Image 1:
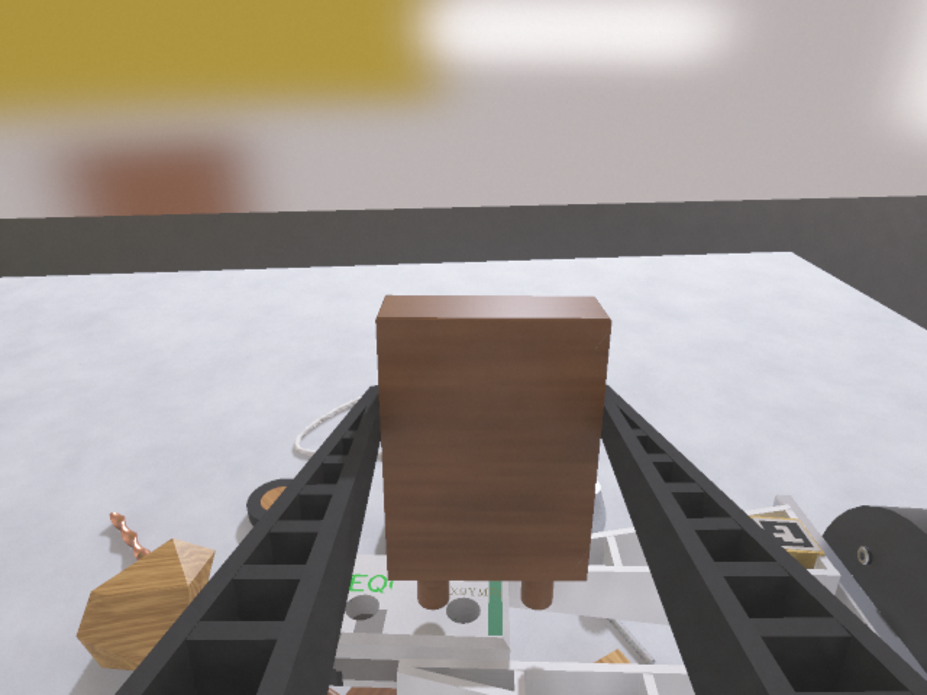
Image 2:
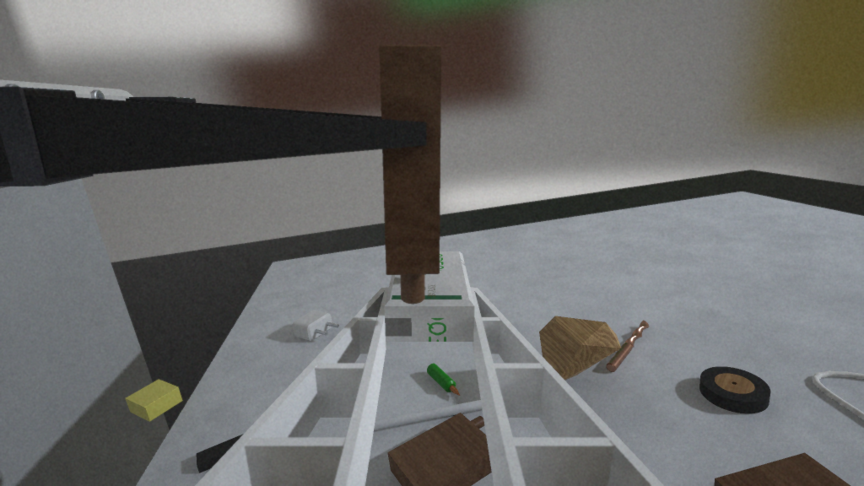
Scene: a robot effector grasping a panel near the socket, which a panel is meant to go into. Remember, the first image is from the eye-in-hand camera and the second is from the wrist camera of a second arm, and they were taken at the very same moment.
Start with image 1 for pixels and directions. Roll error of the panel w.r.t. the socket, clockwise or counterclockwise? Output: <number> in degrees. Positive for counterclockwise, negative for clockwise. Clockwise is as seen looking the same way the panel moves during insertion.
2.8
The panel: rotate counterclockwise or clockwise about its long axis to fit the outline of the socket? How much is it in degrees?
2.8° clockwise
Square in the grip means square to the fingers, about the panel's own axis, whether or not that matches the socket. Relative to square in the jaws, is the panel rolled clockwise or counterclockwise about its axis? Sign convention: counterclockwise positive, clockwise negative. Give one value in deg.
0.0
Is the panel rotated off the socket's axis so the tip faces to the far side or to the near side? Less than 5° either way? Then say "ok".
ok
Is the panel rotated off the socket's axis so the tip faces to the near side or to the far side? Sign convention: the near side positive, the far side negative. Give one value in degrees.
0.0
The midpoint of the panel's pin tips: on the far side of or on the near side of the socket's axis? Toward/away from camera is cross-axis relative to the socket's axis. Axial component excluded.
near side
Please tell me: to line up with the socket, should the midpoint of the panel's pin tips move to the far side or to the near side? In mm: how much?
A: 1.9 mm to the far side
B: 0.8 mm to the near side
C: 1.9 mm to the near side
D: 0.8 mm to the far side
A
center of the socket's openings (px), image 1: (412, 608)
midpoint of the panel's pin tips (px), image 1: (485, 599)
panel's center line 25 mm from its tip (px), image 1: (486, 518)
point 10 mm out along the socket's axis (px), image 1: (411, 578)
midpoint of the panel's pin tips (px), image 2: (412, 284)
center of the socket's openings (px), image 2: (415, 276)
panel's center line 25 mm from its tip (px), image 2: (411, 219)
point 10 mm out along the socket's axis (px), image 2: (415, 253)
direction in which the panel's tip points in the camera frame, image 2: [0.00, 0.96, 0.29]
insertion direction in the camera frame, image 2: [0.00, 0.96, 0.28]
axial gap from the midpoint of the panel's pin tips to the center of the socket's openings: 4.0 mm
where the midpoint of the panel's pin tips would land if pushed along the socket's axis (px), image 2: (412, 294)
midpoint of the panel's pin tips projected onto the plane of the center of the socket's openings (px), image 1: (484, 612)
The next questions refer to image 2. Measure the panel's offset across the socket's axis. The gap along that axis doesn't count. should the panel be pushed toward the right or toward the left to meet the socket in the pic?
toward the right
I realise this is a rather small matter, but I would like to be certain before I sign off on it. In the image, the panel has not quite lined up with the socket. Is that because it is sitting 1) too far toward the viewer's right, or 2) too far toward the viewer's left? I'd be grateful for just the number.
2
